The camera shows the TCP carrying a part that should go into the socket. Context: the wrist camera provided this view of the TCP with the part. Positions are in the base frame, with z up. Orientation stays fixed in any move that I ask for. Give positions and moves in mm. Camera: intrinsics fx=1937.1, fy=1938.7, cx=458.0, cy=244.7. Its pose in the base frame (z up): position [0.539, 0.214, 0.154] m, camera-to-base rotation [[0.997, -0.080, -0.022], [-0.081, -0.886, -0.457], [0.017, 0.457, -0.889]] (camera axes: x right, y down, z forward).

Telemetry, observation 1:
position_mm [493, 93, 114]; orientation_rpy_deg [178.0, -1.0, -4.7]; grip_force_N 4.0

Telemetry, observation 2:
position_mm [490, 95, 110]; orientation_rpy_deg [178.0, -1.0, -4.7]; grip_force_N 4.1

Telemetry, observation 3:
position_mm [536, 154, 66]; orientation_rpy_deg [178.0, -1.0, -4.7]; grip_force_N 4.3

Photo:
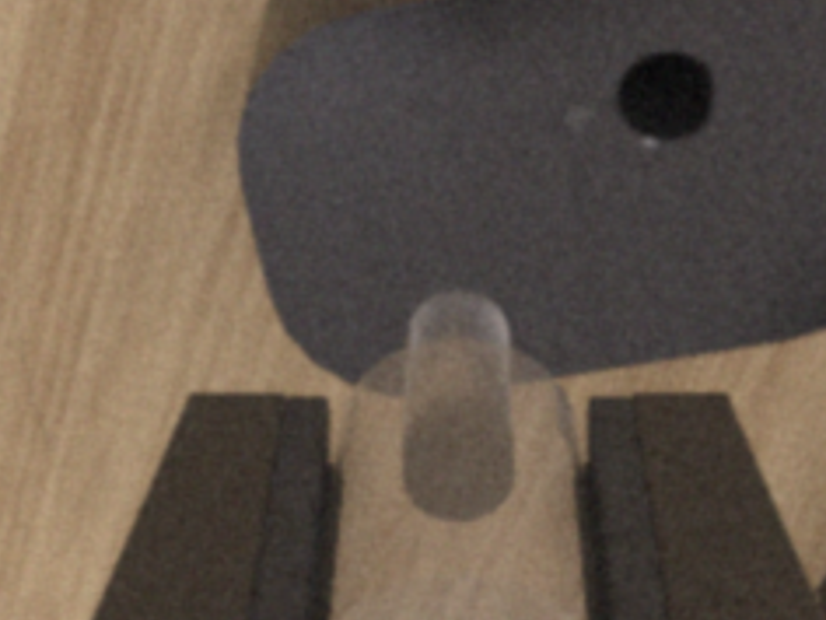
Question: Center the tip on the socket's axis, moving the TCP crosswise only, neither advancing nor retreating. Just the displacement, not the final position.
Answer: [16, 3, 0]

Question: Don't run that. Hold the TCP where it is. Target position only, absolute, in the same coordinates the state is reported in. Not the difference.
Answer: [536, 154, 66]

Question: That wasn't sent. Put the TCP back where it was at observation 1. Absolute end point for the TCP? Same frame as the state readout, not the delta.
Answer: [493, 93, 114]
